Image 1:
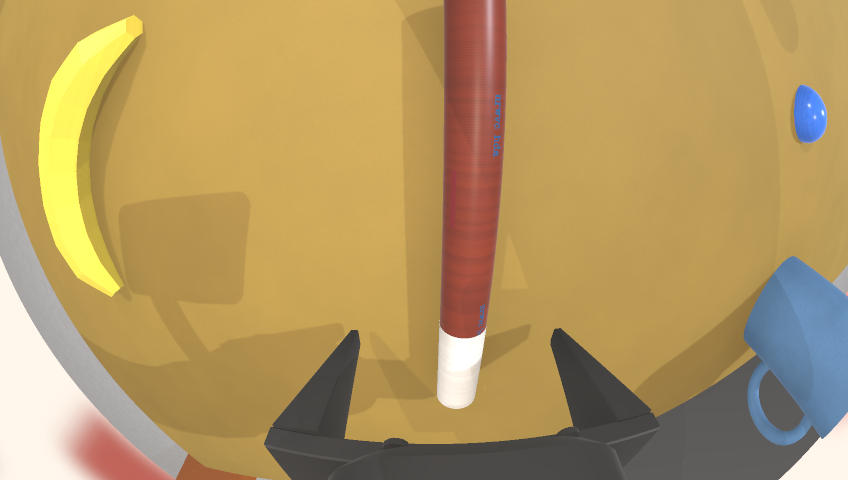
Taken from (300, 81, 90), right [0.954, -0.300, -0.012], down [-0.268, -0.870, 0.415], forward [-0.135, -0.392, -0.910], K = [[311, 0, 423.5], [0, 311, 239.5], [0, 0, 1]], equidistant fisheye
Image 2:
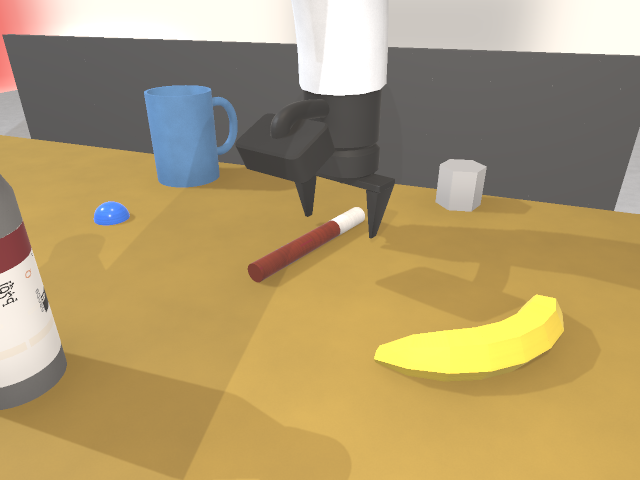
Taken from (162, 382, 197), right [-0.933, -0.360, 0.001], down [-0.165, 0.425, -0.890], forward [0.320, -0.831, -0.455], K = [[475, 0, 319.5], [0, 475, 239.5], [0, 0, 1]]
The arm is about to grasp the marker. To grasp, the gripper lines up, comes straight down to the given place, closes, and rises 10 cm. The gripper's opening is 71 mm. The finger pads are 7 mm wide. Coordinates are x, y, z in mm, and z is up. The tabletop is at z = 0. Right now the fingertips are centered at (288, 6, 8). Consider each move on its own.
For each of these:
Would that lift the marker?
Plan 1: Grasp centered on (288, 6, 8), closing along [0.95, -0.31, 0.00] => Yes
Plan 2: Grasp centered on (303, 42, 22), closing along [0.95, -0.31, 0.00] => No
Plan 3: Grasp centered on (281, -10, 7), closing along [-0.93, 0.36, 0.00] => Yes
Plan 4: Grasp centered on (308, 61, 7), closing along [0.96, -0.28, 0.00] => Yes
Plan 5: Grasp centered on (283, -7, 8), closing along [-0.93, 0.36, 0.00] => Yes
